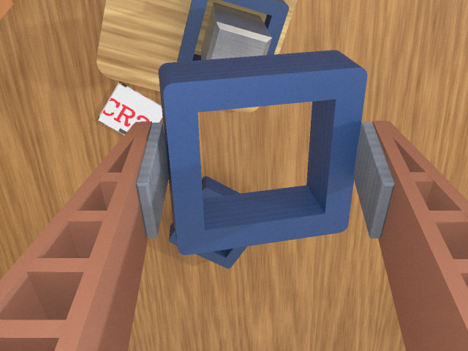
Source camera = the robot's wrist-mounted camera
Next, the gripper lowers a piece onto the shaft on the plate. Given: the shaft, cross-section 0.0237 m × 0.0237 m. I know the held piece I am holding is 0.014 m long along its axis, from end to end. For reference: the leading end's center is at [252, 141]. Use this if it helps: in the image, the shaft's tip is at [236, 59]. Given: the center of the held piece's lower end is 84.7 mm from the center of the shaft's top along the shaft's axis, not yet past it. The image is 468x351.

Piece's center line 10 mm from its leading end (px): [262, 159]
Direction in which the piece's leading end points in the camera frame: [-0.21, -0.49, 0.85]
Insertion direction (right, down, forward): [-0.06, -0.48, 0.88]
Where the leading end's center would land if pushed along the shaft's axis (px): [233, 53]
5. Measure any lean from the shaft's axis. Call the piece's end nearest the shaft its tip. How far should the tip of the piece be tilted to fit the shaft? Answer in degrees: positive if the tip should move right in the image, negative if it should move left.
+7.9°
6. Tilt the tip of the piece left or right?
Right
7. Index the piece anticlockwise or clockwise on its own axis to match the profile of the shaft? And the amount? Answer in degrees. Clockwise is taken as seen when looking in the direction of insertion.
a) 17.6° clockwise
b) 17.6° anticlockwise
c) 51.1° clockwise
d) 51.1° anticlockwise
a
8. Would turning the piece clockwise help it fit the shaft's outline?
Yes.
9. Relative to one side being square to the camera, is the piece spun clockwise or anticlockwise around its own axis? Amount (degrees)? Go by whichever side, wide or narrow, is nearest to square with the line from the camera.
Clockwise, 25.7°
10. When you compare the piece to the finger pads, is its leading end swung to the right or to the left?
Left
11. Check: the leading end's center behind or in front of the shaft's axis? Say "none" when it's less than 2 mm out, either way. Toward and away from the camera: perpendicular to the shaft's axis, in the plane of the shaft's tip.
In front
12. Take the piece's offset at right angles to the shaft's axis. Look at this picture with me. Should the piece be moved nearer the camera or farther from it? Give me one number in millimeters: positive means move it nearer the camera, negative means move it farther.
-2.5 mm
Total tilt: 8.5°
